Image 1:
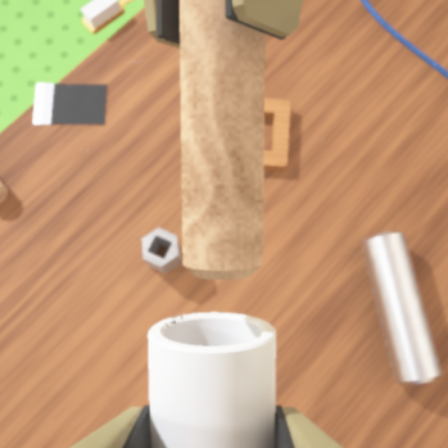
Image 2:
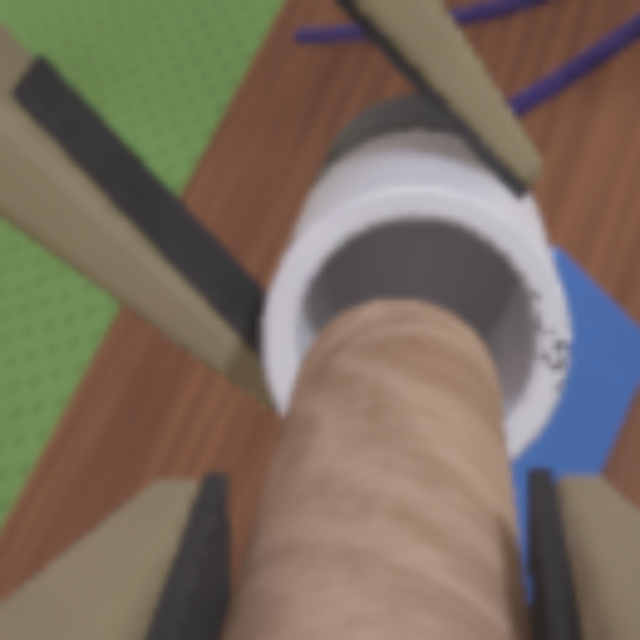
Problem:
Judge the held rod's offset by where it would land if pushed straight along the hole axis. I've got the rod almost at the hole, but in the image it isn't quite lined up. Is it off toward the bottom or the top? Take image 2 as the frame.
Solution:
bottom
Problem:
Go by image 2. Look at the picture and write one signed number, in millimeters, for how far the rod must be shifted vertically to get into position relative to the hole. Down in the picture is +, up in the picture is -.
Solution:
-1.5 mm
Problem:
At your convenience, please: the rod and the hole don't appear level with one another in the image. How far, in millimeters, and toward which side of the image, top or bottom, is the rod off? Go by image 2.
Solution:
Toward the bottom, 1.5 mm
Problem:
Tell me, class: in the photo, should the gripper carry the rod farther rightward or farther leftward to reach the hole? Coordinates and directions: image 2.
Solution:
It should carry it farther rightward.
